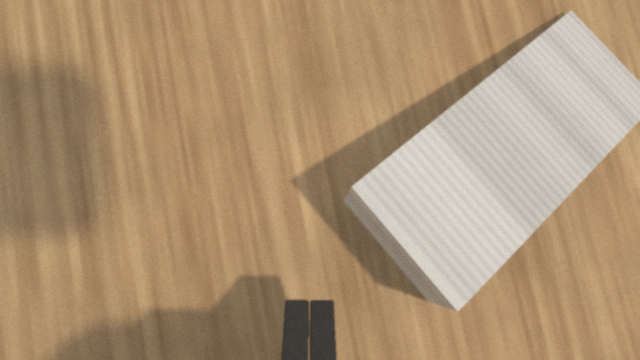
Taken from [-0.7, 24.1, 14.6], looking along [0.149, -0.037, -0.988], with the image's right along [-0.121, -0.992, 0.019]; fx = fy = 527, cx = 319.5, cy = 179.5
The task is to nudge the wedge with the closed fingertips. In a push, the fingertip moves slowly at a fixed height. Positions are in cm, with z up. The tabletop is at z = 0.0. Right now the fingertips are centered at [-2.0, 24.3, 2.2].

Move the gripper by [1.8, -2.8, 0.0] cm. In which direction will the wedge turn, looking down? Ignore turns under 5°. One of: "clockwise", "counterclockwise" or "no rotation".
no rotation
